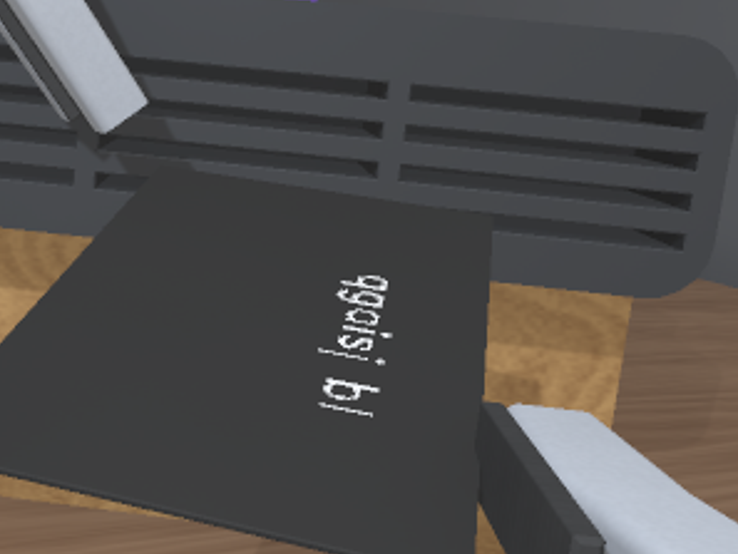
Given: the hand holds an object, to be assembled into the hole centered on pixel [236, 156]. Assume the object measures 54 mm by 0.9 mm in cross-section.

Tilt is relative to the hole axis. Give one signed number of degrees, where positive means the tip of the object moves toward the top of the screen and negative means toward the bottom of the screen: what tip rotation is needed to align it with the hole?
-14

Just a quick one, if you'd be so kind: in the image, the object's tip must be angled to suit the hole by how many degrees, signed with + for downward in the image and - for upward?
+14°

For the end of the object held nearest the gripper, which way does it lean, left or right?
left

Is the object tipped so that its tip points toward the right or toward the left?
Its tip points toward the right.

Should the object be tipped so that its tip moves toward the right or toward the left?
Its tip should move toward the left.

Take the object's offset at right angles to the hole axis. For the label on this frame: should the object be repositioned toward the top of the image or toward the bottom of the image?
Top

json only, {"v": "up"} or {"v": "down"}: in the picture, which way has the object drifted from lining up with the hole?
{"v": "down"}

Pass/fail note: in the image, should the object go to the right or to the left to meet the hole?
To the left

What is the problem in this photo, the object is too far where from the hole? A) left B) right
B

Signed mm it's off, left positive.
-13.7 mm
